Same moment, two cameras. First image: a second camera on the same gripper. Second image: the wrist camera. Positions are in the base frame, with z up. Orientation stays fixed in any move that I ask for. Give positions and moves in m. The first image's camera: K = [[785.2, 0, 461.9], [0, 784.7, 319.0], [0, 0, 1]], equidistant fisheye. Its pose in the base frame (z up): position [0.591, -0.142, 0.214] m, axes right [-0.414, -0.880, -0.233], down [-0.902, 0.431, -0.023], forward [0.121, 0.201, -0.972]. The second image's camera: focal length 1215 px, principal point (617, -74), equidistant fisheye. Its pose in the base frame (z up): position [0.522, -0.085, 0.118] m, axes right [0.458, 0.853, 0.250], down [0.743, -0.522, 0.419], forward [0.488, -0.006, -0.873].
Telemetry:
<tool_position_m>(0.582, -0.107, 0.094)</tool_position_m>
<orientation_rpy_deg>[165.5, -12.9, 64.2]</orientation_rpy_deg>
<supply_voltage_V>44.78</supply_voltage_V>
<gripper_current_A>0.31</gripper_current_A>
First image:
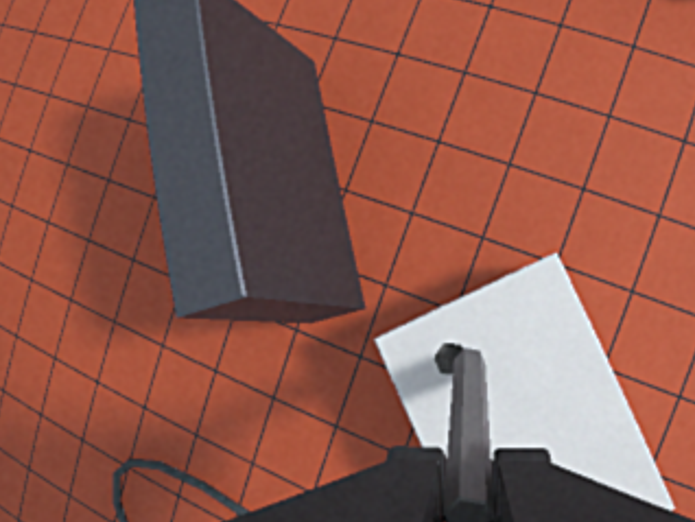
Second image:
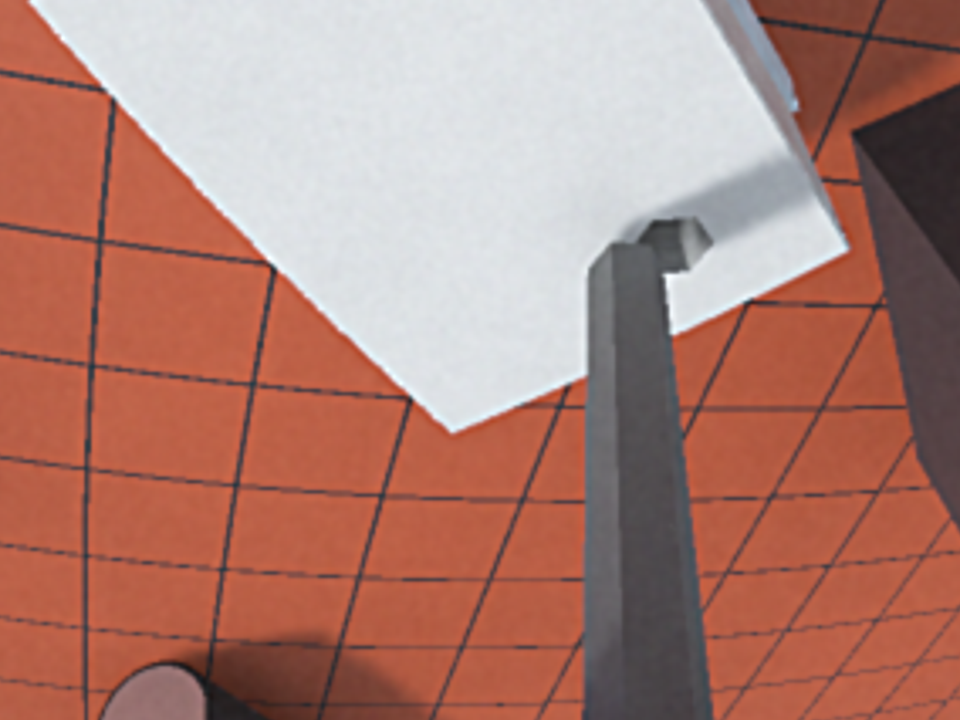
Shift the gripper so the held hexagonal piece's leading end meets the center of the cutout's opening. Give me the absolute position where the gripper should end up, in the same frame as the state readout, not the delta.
(0.585, -0.102, 0.091)
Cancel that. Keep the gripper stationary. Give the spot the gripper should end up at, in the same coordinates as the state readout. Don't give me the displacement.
(0.582, -0.107, 0.094)
